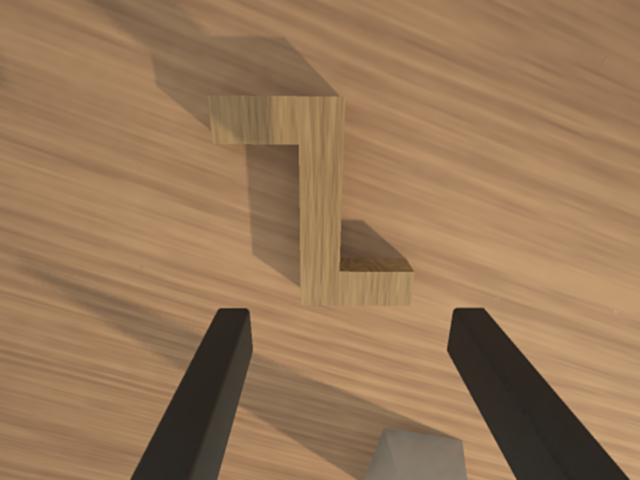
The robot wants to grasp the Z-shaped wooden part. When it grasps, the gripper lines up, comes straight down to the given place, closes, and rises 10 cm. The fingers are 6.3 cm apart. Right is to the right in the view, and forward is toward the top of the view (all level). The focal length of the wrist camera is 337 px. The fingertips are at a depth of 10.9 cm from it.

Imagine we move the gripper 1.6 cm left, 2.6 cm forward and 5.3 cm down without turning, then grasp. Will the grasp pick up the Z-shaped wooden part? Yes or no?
Yes

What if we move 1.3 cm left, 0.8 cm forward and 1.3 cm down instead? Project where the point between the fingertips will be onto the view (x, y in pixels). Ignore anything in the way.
[311, 287]

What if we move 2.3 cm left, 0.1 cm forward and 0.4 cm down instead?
[278, 318]

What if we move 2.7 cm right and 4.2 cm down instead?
[404, 270]
